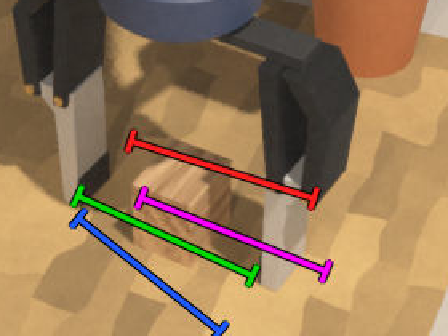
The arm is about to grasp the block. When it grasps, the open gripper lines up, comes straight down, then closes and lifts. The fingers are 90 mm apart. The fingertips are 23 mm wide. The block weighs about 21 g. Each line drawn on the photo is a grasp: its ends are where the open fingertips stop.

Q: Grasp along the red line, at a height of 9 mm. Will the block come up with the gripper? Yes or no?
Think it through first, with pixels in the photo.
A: Open fingertips: (130, 141) and (313, 198)
Way in: clear.
Between the pads: nothing. They close 6 mm to the side of it.
Answer: No
